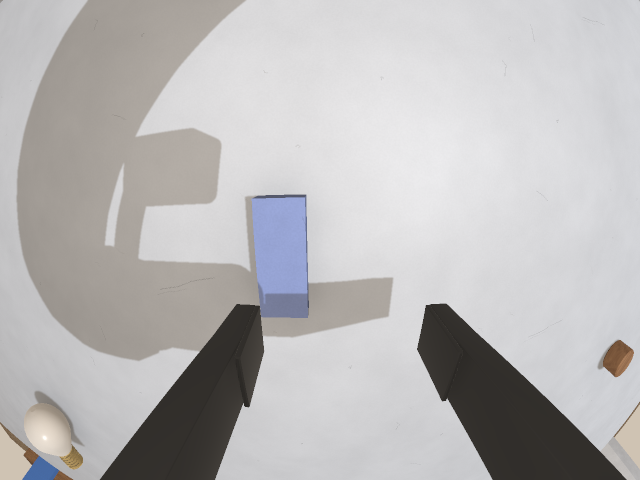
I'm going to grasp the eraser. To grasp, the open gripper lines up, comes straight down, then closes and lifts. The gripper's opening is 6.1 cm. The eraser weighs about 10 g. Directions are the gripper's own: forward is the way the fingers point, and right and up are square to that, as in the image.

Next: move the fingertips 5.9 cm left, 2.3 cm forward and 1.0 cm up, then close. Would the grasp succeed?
No

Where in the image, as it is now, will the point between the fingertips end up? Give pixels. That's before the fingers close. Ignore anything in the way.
(208, 279)

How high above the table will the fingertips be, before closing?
0.8 cm

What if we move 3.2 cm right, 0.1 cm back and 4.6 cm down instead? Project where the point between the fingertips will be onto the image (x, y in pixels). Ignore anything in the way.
(405, 407)

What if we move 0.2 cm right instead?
(349, 330)
